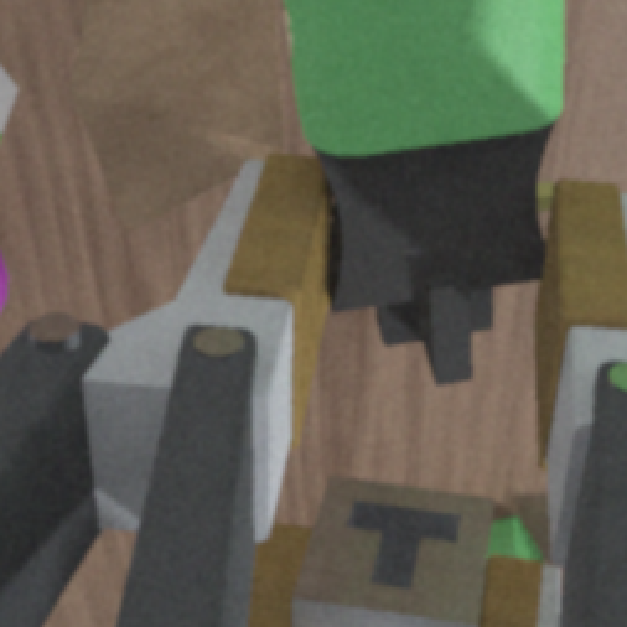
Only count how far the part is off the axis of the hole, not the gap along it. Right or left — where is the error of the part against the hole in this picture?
Right

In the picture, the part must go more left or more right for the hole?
More left

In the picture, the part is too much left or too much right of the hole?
Too much right

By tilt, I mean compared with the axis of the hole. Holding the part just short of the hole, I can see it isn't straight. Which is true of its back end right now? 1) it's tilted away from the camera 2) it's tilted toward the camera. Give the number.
2

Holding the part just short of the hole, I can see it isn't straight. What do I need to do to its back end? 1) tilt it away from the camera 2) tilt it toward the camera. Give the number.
1

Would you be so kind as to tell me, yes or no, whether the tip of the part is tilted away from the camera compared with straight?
Yes

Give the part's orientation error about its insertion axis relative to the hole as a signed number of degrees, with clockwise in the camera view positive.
-19°

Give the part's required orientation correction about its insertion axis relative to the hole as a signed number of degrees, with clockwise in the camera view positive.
19°

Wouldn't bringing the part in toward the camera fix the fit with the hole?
Yes

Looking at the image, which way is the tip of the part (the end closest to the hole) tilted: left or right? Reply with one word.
right

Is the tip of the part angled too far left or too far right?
Too far right

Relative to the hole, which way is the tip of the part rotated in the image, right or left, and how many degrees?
Right, 7 degrees
